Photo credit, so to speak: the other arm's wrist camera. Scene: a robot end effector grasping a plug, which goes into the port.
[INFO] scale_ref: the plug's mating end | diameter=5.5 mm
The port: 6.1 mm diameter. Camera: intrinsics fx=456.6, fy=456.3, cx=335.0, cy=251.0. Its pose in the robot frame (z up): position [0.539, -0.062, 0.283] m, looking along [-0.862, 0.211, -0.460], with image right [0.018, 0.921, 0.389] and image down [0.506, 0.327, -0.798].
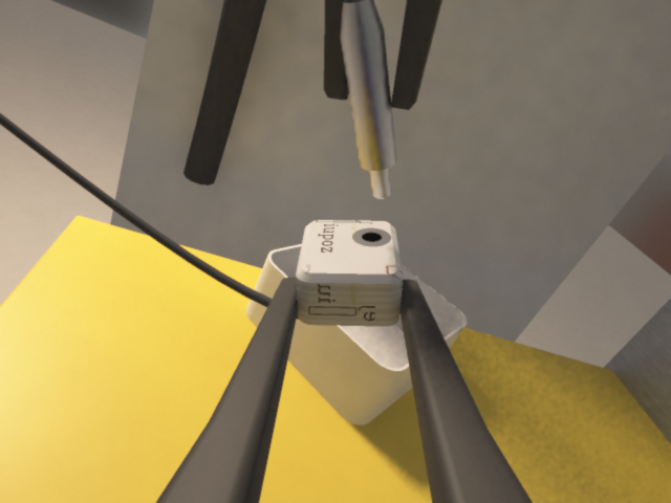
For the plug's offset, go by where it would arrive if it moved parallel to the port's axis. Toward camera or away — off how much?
3.7 mm away from the camera.

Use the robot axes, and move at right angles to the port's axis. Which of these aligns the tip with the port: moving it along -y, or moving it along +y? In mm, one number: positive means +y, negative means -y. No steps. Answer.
-2.8

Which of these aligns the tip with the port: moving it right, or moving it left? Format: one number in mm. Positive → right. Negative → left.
-2.6

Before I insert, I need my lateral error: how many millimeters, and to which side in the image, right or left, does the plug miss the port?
2.6 mm, right

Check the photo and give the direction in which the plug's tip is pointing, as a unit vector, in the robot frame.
[-0.11, 0.54, -0.83]

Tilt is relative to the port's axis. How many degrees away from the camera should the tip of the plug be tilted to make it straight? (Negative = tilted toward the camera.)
-7.7°

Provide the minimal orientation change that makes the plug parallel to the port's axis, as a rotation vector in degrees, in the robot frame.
[-10, -6, -3]

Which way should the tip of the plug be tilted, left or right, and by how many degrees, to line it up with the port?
Left, 8.9 degrees

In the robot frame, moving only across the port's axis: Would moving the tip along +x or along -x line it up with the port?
+x
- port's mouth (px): [371, 237]
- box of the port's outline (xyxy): [361, 232, 381, 242]
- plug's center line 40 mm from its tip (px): [364, 53]
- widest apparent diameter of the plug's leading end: 13 px
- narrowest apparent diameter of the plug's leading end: 7 px
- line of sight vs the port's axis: 61.5°
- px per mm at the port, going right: 3.3
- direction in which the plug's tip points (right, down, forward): [0.17, 0.78, 0.60]
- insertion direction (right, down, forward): [0.00, 0.86, 0.51]

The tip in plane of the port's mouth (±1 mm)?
no
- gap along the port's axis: 11.9 mm
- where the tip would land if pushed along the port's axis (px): [380, 231]
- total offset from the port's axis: 4.5 mm
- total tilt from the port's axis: 11.8°
